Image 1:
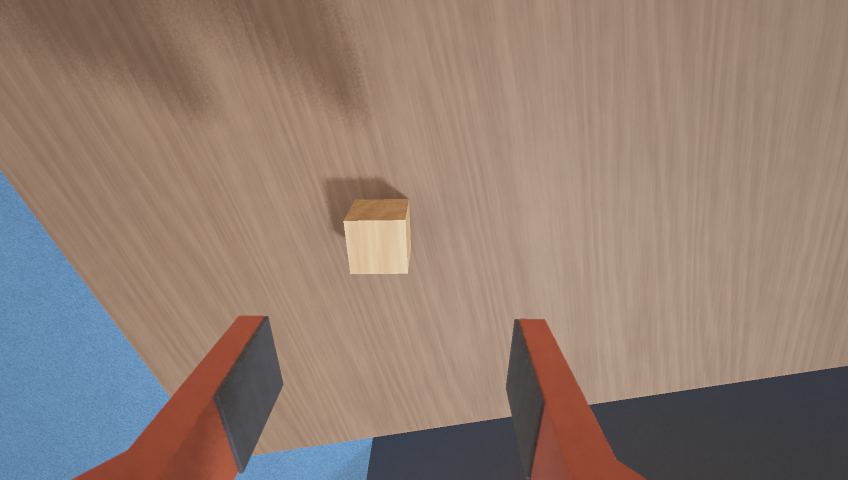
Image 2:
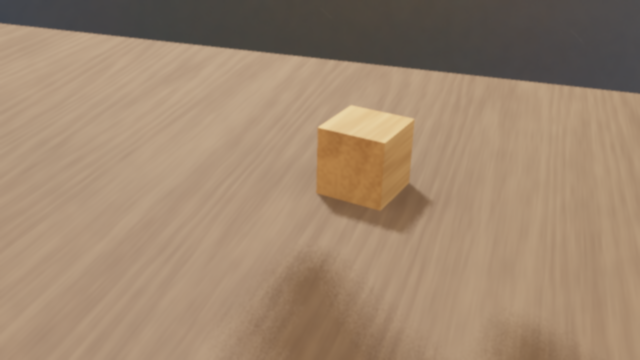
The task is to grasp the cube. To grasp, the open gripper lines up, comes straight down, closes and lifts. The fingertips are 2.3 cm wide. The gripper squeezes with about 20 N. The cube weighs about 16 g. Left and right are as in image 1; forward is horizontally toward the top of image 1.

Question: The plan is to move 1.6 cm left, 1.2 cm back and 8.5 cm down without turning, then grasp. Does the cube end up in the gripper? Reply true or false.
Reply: false

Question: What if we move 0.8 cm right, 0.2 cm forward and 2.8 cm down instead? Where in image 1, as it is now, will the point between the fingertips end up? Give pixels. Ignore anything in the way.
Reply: [425, 289]

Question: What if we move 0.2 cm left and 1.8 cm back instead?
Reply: [386, 401]

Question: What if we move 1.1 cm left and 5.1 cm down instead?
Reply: [376, 258]

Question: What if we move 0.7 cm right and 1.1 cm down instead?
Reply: [421, 327]

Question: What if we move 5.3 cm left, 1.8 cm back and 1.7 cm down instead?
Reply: [235, 355]

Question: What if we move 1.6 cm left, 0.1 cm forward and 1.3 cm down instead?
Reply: [341, 316]

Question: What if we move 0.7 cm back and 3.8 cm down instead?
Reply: [403, 292]

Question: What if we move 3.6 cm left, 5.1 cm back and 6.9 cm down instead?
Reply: [336, 331]
